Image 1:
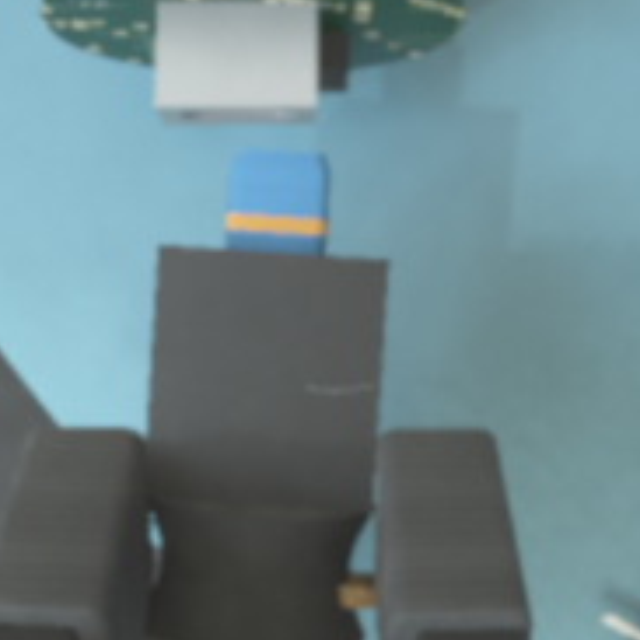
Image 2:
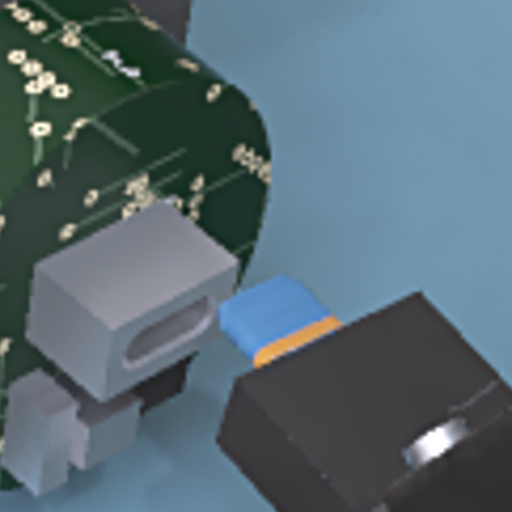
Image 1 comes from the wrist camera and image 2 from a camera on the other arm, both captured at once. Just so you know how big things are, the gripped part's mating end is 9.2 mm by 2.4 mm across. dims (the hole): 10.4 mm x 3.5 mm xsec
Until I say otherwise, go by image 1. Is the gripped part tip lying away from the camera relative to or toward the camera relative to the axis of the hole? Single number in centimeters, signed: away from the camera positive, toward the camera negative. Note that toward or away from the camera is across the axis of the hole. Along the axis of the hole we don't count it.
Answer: -0.5
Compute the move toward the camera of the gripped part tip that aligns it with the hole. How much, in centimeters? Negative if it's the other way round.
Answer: -0.5
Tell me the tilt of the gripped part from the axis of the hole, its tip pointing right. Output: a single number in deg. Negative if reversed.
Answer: 3
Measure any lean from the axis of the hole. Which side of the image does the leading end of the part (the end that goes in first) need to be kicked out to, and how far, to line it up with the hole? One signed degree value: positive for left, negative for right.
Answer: 3°
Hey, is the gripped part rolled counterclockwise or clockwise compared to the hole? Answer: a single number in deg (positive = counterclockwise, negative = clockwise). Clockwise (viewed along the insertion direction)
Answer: 0
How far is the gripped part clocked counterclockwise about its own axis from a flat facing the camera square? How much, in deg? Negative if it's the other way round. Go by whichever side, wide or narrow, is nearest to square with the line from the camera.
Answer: 2
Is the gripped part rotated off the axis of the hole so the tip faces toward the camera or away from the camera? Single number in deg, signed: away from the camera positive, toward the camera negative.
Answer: -6
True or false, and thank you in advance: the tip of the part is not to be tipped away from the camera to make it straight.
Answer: False
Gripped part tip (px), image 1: [281, 151]
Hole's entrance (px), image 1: [237, 115]
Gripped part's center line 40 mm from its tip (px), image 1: [254, 581]
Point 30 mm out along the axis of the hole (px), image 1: [235, 429]
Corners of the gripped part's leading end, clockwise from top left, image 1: [240, 148], [323, 153], [323, 155], [241, 150]
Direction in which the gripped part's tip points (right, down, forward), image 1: [0.07, -1.00, 0.04]
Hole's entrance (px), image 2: [170, 332]
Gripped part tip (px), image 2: [251, 295]
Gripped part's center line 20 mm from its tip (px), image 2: [395, 451]
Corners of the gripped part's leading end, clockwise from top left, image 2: [220, 302], [287, 271], [282, 287], [215, 318]
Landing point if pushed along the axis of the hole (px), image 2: [215, 266]
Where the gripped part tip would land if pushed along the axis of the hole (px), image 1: [282, 103]
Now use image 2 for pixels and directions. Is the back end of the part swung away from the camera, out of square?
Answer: Yes
